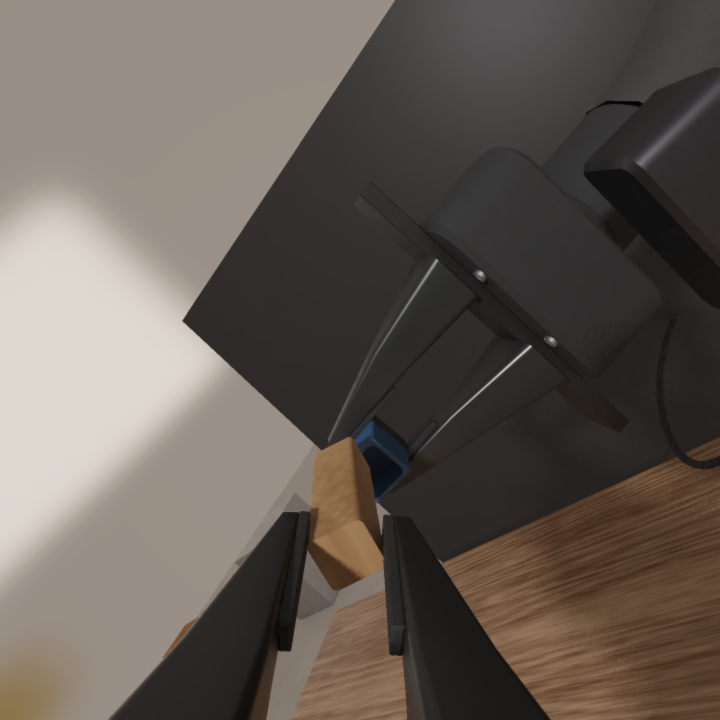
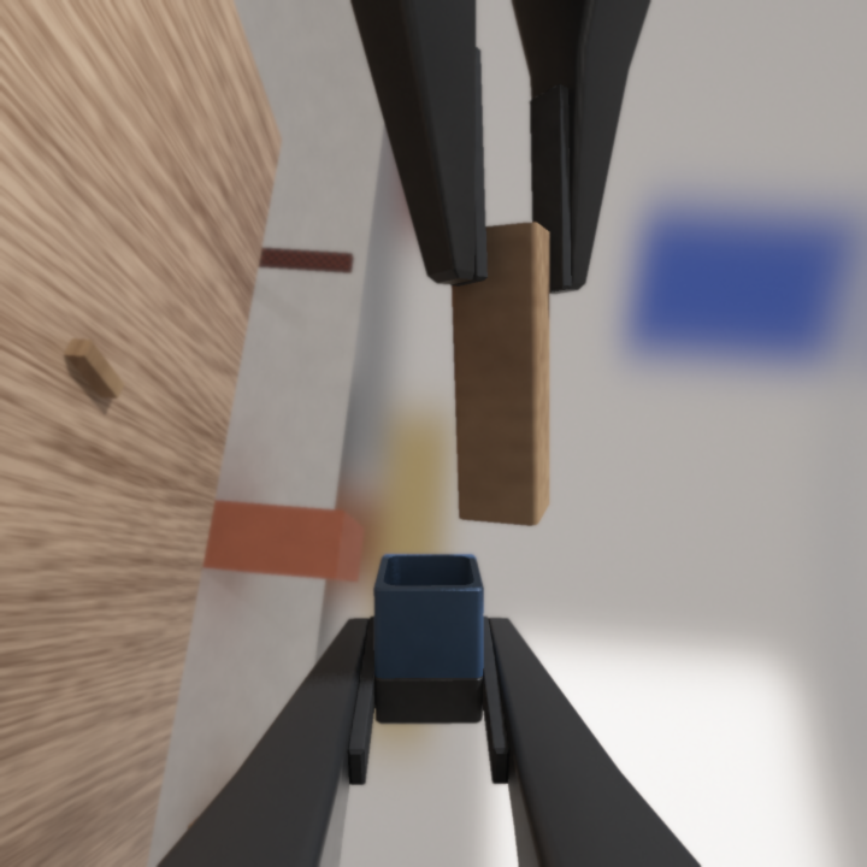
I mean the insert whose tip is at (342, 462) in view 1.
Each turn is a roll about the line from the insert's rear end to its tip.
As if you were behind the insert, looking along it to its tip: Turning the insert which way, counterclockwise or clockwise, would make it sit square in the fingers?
clockwise
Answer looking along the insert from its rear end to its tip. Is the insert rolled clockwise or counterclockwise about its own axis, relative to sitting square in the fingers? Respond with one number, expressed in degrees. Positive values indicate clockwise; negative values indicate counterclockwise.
-30
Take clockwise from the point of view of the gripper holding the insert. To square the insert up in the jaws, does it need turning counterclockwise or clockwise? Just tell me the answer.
clockwise
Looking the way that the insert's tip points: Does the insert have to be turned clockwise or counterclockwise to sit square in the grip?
clockwise
